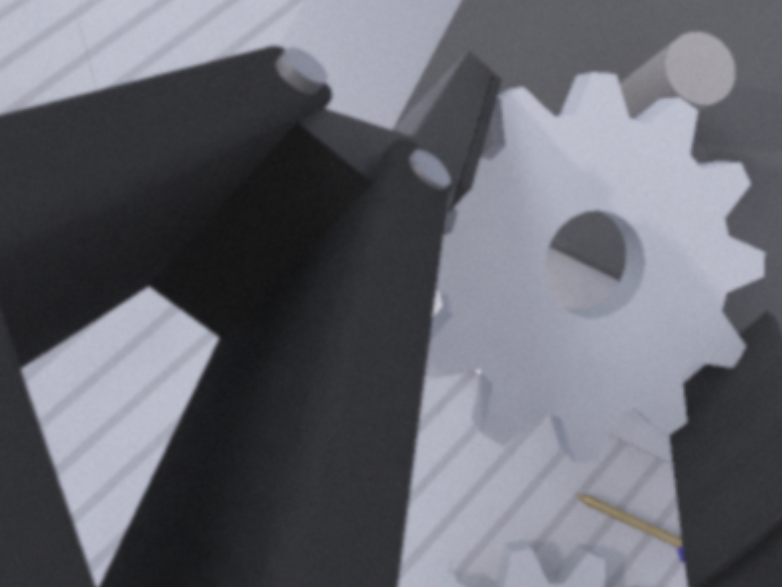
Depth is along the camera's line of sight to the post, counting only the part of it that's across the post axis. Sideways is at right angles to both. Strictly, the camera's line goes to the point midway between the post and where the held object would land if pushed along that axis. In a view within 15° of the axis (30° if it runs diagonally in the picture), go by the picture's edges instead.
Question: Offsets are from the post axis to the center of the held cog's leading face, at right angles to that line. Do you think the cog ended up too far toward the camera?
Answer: Yes

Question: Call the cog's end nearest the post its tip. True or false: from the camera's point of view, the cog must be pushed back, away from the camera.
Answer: True

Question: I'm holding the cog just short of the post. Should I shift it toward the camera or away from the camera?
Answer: I should shift it away from the camera.

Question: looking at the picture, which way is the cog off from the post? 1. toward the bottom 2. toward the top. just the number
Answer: 1

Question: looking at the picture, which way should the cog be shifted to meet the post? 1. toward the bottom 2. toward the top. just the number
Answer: 2

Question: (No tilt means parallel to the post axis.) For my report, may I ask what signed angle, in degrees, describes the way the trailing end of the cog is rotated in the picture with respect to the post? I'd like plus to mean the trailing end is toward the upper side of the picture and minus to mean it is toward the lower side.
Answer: -11°
